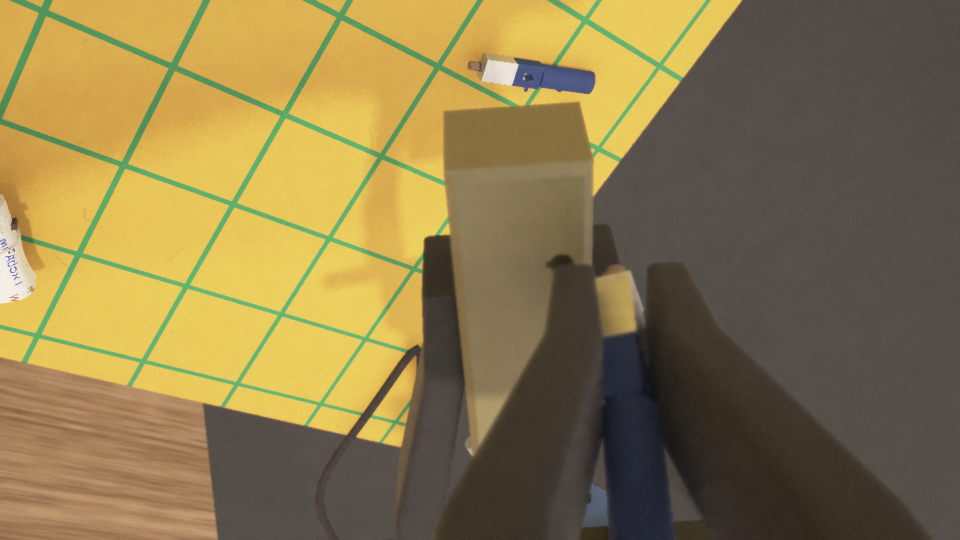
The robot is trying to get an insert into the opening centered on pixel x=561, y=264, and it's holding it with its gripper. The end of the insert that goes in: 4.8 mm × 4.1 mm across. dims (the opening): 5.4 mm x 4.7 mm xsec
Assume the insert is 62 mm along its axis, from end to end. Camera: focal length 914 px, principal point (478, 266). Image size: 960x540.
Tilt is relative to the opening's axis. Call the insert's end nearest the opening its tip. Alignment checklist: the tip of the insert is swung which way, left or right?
right
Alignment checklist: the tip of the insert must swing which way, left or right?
left
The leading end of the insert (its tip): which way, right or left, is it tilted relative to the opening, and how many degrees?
Right, 5°
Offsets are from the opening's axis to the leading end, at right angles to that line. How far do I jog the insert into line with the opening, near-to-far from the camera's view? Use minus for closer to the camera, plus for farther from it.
-4.1 mm
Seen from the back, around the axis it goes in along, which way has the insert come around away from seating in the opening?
Counterclockwise
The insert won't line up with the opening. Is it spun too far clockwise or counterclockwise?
It's spun 16° too far counterclockwise.
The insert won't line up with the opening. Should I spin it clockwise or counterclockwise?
Spin it 16° clockwise.
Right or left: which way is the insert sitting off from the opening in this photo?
right
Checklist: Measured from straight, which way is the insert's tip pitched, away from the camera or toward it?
The tip is pitched 4° toward the camera.
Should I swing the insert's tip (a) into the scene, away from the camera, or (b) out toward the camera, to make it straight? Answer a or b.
a
